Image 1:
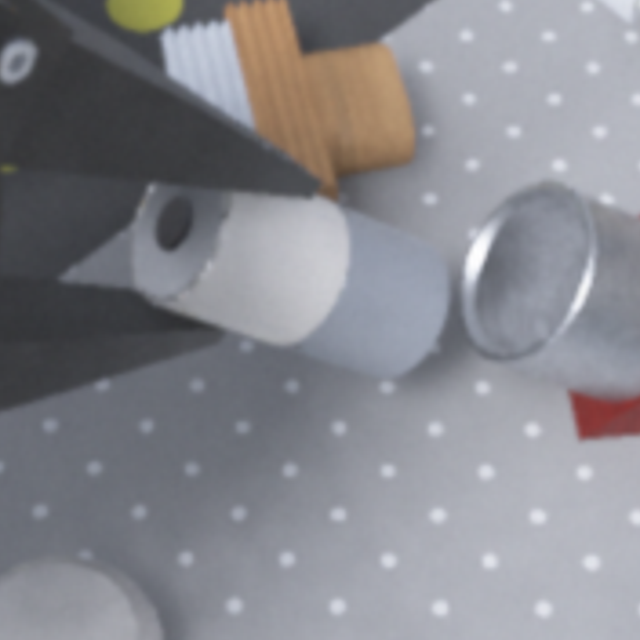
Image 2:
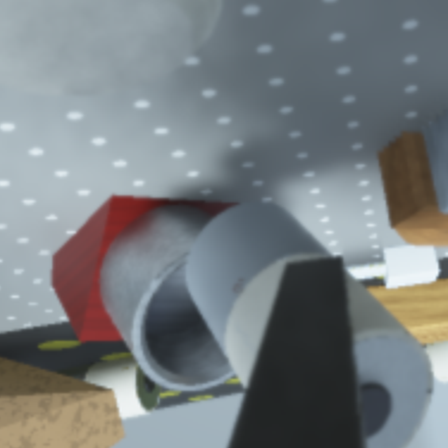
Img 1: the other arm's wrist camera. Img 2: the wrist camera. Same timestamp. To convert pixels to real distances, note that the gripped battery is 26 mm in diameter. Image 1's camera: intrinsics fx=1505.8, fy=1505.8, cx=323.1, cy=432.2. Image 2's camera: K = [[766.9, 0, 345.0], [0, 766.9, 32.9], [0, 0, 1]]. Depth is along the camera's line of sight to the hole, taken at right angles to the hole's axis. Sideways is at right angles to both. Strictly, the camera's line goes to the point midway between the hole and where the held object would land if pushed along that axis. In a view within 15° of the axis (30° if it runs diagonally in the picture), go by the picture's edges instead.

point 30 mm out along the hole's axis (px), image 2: (267, 387)
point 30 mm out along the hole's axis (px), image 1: (393, 219)
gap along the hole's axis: 13.6 mm
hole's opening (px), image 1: (521, 271)
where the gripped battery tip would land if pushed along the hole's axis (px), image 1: (453, 329)
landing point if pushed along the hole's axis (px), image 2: (221, 236)
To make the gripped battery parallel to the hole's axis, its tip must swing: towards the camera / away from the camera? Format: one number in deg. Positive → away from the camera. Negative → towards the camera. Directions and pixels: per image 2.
+0.4
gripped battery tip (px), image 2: (247, 260)
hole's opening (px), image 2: (208, 318)
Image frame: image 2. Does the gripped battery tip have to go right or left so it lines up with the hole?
left
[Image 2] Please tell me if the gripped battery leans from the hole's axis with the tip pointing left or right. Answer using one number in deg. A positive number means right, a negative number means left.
+5.3
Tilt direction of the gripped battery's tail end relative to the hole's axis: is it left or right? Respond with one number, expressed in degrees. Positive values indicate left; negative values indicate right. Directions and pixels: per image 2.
+5.3
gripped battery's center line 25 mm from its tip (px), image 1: (294, 269)
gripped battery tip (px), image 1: (398, 309)
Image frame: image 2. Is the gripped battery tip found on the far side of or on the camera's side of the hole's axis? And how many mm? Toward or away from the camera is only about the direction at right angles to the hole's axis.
12.6 mm to the camera's side
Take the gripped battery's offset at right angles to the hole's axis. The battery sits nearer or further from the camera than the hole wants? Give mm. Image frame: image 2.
Nearer, 12.6 mm.
